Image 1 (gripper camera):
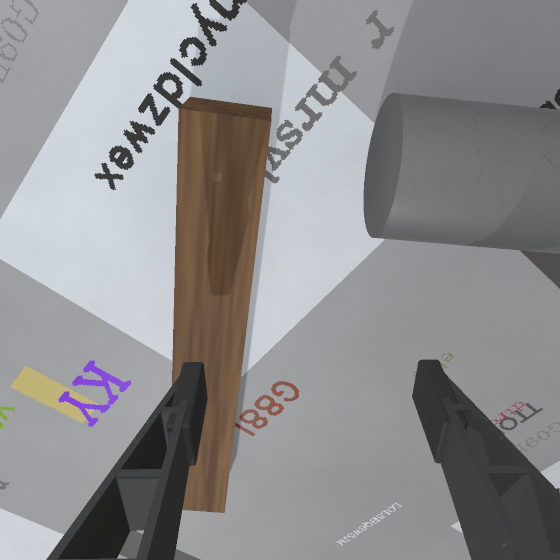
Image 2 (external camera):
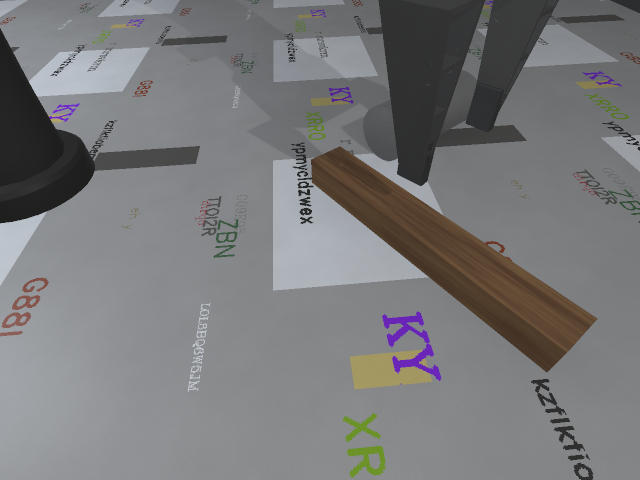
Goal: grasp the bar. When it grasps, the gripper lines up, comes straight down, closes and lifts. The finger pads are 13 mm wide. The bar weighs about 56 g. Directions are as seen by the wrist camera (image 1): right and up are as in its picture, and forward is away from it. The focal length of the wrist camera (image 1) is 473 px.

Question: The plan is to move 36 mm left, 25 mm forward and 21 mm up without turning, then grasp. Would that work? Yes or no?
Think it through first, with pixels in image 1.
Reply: Open fingertips: (118, 309) and (297, 308)
Their height above the table: 12 mm
Way in: clear.
The fingers overlap it by 8 mm from their tips.
Width at the pads: 27 mm
Once gripped, the pads press on it about 5° from head-on.
Weight: about 56 g
Center of mass: (210, 346), 19 mm horizontally from the middle of where it's gripped
The pads can hold that.
Answer: Yes

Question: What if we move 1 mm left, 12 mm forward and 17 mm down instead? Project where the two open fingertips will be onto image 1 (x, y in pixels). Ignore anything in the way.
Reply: (209, 423) and (402, 421)

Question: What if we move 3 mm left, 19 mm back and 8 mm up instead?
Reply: (184, 365) and (423, 362)
